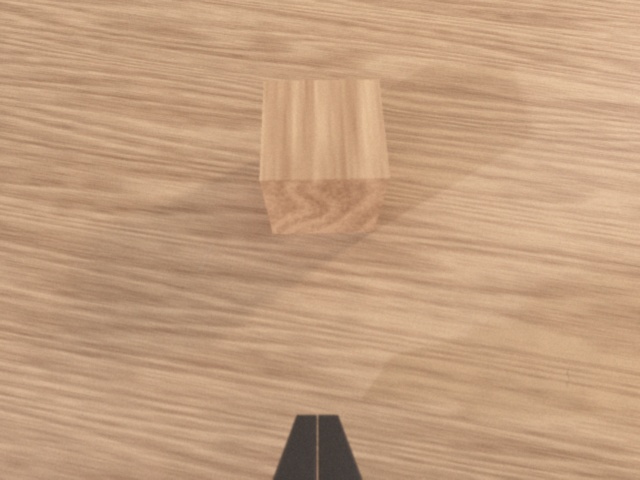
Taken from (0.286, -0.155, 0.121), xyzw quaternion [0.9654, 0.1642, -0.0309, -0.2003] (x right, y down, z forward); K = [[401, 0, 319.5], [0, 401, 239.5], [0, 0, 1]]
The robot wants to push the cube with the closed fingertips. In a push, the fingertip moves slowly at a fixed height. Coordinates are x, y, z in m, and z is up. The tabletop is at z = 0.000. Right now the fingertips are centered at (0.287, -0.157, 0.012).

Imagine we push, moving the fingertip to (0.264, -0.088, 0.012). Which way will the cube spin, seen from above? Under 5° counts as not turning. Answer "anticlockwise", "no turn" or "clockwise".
no turn

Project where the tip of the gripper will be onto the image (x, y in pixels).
(323, 174)

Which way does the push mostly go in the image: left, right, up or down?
up
